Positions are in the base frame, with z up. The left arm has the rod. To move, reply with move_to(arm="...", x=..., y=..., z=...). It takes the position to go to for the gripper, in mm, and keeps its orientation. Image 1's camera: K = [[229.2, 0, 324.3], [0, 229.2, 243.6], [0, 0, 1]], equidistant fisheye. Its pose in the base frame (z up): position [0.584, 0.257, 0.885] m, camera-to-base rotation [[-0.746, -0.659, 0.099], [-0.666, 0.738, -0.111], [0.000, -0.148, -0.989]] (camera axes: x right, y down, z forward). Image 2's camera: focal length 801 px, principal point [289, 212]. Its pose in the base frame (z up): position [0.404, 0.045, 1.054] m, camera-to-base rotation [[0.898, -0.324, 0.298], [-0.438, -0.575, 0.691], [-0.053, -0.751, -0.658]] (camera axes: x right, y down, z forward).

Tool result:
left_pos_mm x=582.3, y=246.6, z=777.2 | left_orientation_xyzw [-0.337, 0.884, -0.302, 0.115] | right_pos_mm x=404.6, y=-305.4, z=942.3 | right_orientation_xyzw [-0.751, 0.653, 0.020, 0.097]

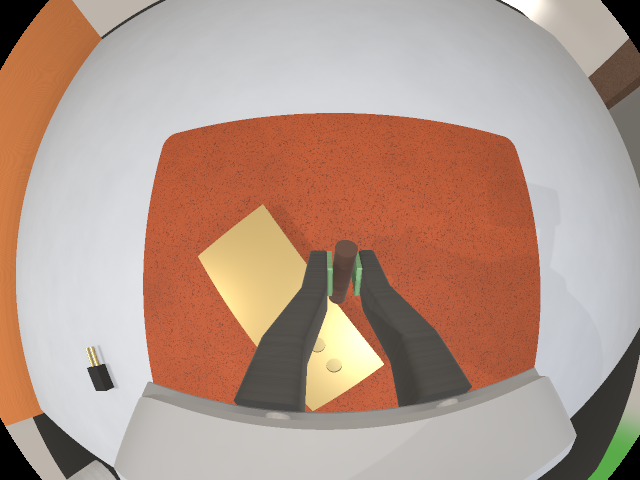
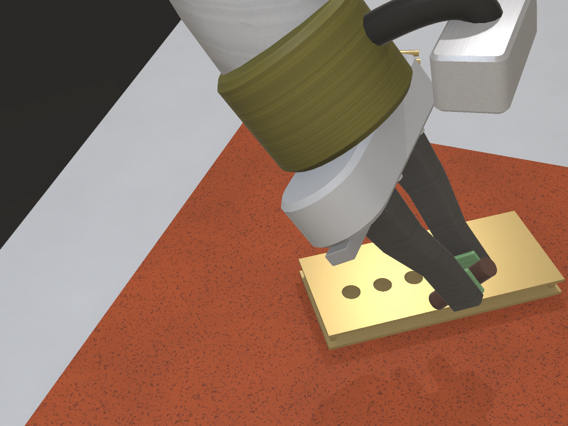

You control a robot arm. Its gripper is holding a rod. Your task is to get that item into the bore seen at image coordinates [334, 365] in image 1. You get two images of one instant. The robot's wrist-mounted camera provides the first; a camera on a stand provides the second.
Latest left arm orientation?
[-0.337, 0.884, -0.302, 0.115]

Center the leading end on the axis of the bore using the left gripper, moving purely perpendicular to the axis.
move_to(arm="left", x=553.4, y=280.5, z=777.2)
